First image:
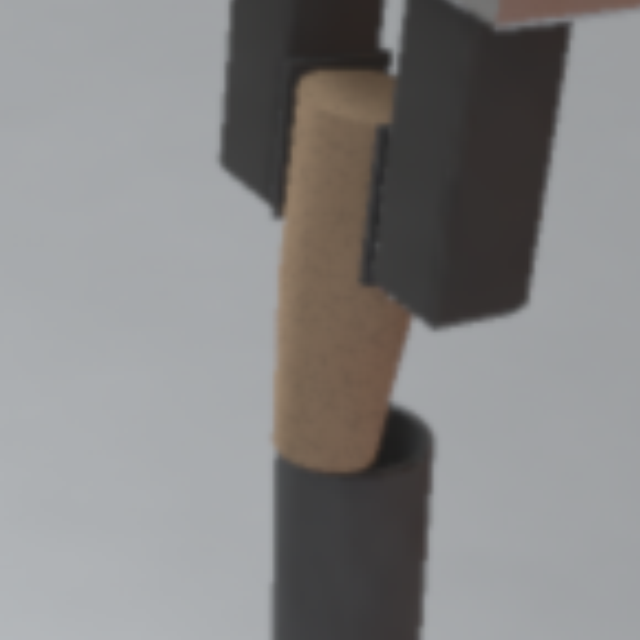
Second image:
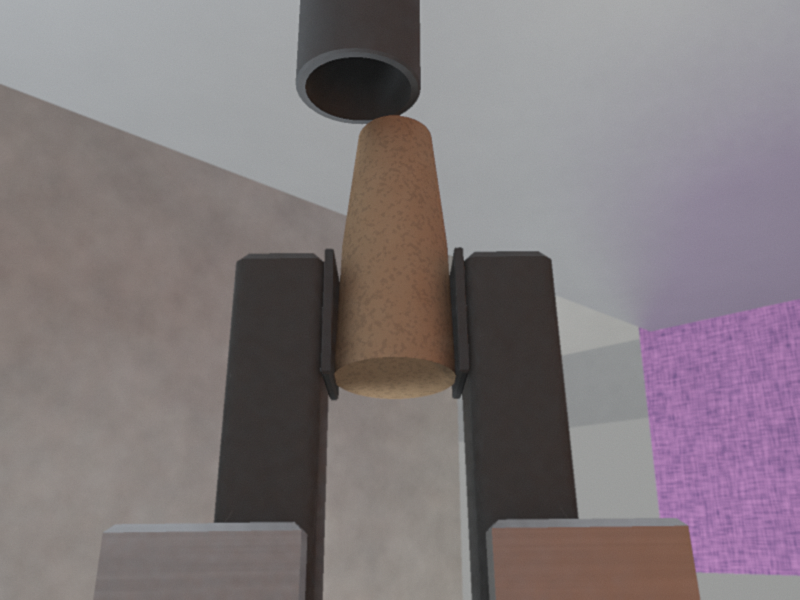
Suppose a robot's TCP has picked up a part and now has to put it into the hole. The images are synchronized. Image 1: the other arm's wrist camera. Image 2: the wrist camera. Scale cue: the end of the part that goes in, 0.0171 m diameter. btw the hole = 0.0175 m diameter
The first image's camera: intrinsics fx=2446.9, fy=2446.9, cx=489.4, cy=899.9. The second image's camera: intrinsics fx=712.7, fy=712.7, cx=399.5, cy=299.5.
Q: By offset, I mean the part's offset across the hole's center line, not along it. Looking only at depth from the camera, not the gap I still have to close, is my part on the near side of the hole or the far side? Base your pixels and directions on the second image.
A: It's on the far side.
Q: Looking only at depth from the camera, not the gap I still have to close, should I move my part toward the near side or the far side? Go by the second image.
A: Toward the near side.
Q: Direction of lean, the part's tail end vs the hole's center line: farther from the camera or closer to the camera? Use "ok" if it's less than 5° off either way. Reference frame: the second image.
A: closer
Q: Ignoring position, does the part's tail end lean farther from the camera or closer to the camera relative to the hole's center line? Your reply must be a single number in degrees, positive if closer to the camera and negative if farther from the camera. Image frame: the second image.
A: 8
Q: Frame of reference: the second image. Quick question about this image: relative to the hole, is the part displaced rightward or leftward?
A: It's displaced rightward.
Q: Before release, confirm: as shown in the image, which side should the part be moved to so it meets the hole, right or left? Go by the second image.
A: Left
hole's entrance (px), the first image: [355, 434]
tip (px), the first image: [323, 447]
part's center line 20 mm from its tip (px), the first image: [346, 297]
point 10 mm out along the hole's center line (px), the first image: [358, 365]
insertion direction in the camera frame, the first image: [-0.07, 0.75, 0.65]
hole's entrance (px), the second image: [358, 91]
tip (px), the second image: [395, 140]
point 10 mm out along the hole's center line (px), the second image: [357, 144]
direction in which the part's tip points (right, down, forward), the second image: [0.00, -0.90, 0.44]
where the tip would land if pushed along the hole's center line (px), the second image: [395, 121]
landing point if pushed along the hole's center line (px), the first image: [322, 473]
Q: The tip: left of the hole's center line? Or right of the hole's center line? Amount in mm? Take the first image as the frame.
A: 4.0 mm left
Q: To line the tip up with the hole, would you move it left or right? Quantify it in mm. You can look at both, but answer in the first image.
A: 4.0 mm right
